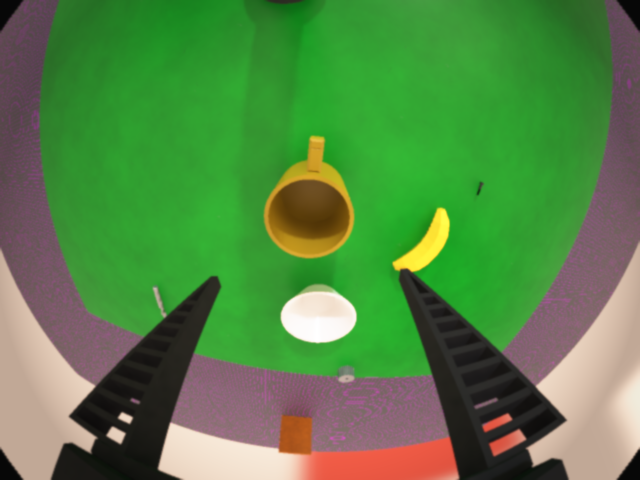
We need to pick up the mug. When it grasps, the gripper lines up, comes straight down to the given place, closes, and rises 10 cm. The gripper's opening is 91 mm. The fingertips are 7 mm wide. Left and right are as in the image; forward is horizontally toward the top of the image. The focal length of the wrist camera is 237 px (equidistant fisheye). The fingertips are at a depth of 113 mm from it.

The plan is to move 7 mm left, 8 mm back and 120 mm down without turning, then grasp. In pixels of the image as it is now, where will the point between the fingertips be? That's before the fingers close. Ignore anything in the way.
(306, 208)

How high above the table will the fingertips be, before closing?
50 mm

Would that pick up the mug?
Yes.

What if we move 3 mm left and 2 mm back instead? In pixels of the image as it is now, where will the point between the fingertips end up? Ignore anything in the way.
(299, 283)

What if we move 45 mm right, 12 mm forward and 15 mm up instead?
(411, 277)

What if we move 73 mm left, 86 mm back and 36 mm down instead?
(227, 330)

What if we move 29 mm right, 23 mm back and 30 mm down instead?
(354, 279)
